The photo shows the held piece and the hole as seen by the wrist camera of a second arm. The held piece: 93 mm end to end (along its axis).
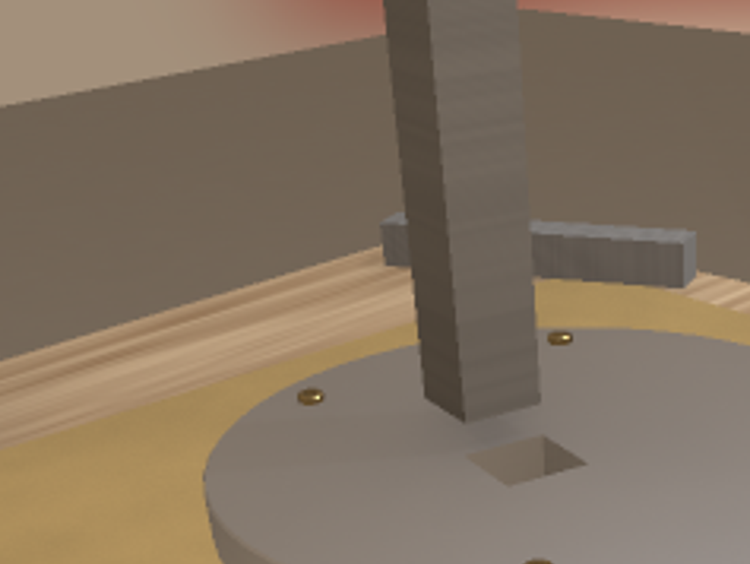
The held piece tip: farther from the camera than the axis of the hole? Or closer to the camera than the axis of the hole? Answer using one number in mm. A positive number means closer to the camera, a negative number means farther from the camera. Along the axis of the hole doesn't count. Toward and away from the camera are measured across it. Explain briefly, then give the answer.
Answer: Tip at (482,401), hole at (525,459)
Gap along the axis ≈ 4.2 mm
Pushed straight in, it lands at (484,428)
Its miss has a component of 33.8 px farther from the camera
Scale that way ≈ 2.71 px/mm
Offset = 33.8 / 2.71 = 12.5 mm
=> -12.5
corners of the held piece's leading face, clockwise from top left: (424,398), (498,379), (541,404), (465,424)
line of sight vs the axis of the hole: 67 degrees
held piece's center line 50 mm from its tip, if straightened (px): (451,26)
